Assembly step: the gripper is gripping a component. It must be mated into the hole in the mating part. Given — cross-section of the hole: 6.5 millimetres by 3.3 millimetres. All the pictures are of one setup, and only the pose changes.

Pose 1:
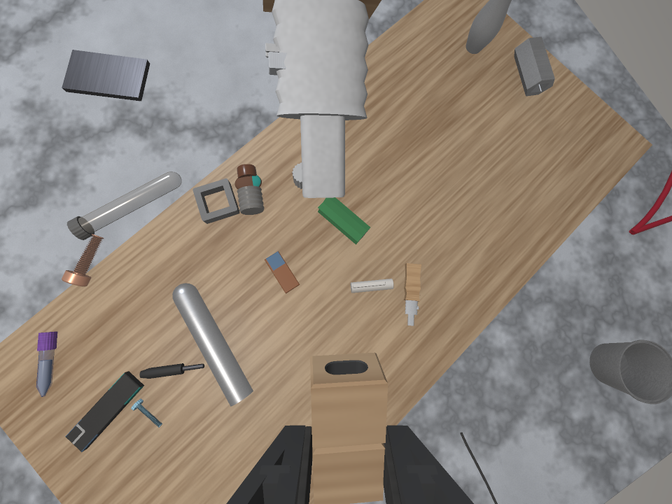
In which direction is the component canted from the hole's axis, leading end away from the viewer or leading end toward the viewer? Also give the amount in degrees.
toward, 1°
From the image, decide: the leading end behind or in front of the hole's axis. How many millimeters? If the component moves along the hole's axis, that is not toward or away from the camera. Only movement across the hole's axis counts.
in front, 0.6 mm
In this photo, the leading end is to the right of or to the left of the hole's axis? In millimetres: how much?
left, 3.2 mm
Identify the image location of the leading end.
(324, 197)

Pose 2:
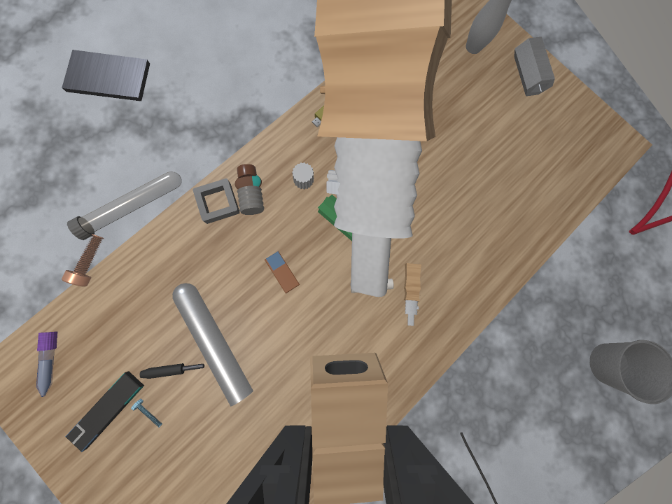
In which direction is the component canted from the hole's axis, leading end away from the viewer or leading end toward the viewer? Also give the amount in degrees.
away, 9°
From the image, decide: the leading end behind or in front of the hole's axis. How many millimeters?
behind, 2.8 mm
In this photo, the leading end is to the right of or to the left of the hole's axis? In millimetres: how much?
right, 3.3 mm
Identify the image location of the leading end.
(368, 290)

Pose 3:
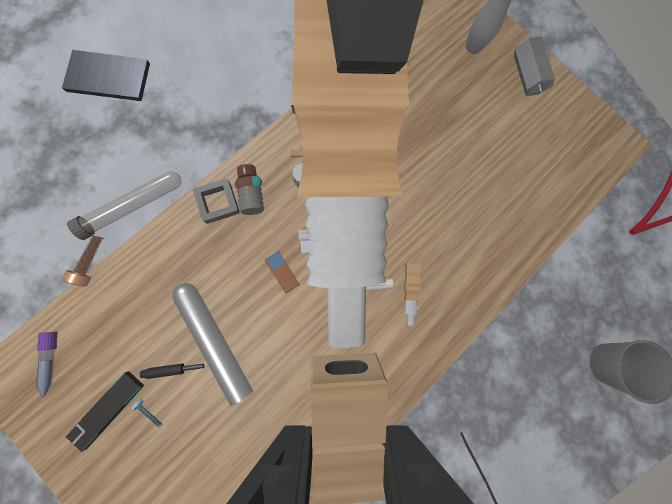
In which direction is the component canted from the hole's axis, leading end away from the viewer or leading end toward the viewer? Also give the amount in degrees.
0°
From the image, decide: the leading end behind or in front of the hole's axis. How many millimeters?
0.0 mm
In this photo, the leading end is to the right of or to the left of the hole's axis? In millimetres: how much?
0.0 mm
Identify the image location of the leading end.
(346, 343)

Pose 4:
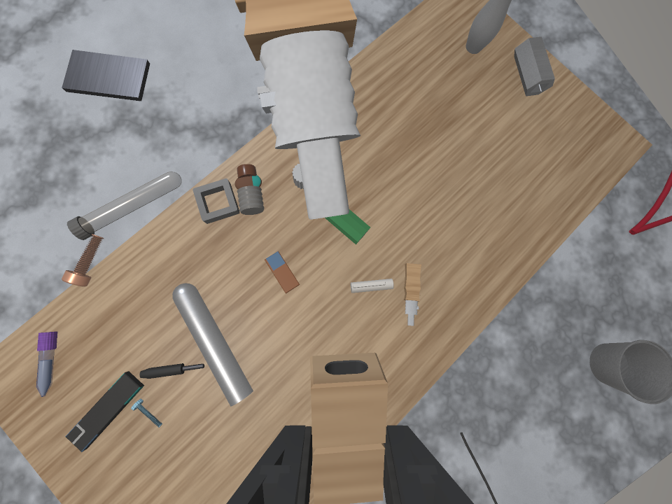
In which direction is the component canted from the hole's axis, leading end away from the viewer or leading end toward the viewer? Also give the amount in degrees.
toward, 6°
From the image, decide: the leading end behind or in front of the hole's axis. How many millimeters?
behind, 0.1 mm
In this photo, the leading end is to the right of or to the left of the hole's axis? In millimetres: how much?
left, 2.5 mm
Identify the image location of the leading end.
(329, 216)

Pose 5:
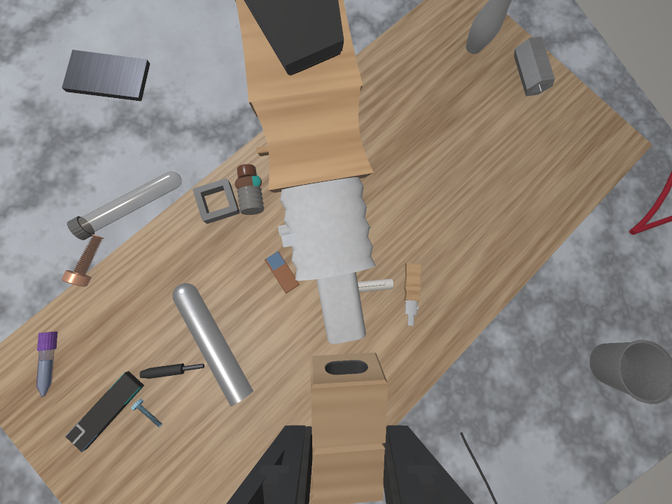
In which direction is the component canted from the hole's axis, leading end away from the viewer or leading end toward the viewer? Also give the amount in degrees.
toward, 6°
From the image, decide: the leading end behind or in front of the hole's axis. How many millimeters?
in front, 1.8 mm
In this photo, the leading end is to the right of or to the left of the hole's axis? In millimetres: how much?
right, 0.1 mm
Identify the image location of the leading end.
(347, 338)
